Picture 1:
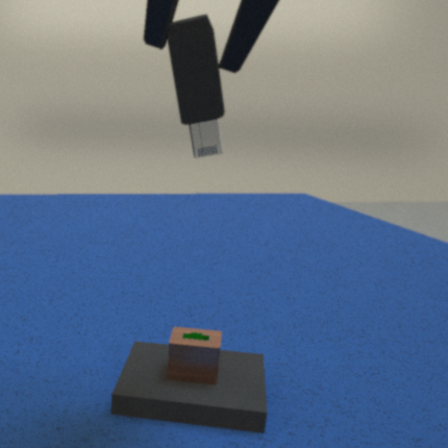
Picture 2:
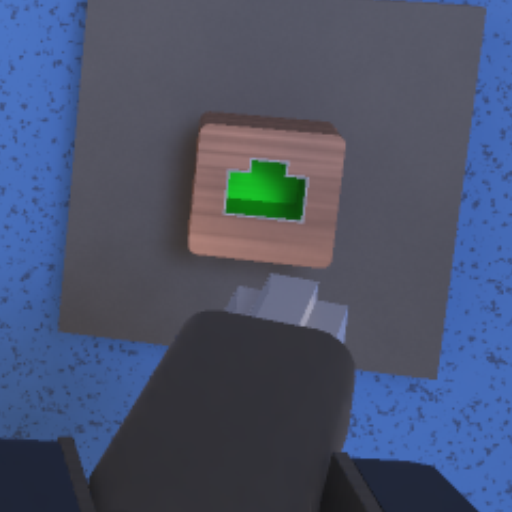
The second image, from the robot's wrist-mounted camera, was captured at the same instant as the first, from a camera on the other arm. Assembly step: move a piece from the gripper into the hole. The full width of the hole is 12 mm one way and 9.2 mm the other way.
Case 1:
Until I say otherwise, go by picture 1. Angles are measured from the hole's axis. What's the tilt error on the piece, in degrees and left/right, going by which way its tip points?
13° right
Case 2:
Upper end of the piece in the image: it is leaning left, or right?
left
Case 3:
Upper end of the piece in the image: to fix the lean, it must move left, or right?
right
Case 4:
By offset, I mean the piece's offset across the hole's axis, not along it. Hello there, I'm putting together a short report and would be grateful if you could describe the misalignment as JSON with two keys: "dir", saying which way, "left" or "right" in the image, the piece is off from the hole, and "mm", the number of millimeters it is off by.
{"dir": "left", "mm": 0.9}
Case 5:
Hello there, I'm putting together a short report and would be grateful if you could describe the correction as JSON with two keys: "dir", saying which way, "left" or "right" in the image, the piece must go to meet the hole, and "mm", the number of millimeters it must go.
{"dir": "right", "mm": 0.9}
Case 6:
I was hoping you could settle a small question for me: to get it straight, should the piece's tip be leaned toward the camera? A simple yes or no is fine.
Yes
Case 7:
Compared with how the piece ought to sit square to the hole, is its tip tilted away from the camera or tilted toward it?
Away from the camera
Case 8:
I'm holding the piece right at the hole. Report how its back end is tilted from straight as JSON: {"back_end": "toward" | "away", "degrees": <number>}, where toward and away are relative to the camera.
{"back_end": "toward", "degrees": 11}
